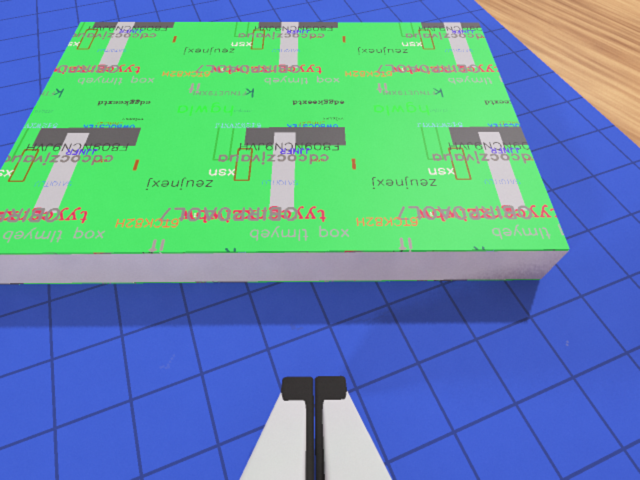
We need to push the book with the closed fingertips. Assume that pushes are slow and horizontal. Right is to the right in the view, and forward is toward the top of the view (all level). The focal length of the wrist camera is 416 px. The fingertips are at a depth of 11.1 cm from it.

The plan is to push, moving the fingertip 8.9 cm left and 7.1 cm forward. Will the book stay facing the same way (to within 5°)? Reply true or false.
false
